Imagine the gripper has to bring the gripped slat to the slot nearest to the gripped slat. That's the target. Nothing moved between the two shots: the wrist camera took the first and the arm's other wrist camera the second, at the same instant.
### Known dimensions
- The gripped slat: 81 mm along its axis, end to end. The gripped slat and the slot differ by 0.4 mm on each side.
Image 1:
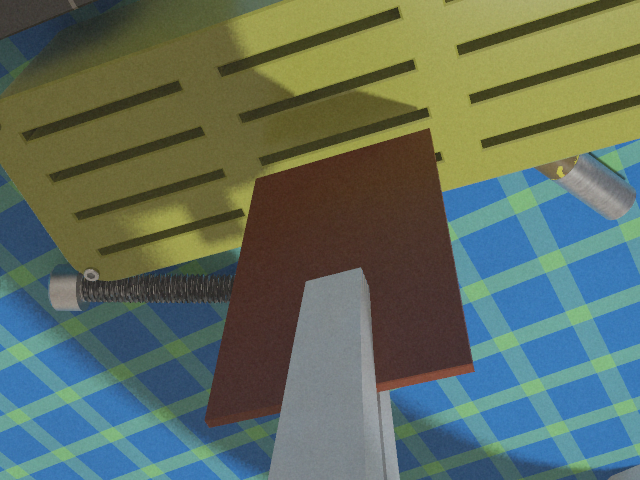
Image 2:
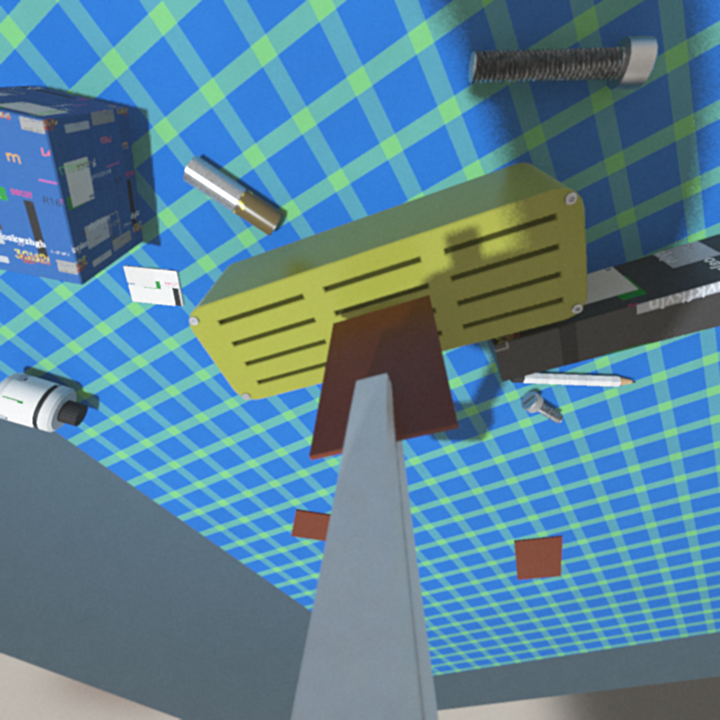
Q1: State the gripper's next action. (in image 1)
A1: It's lined up and straight, so push it straight in.
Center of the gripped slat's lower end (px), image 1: [341, 156]
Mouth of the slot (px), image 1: [342, 138]
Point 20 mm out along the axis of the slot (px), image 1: [341, 177]
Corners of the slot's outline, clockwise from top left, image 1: [258, 158], [427, 108], [430, 117], [262, 167]
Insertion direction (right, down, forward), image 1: [0.04, -0.58, 0.81]
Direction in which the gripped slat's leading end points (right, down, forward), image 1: [0.04, -0.59, 0.81]
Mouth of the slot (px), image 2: [380, 300]
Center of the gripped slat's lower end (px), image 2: [380, 311]
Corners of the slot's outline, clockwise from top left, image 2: [334, 311], [427, 283], [429, 288], [336, 316]
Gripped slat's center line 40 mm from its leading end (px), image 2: [380, 362]
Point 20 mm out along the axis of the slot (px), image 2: [380, 321]
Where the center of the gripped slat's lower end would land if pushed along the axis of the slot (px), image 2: [380, 300]
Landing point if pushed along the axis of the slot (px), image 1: [341, 138]
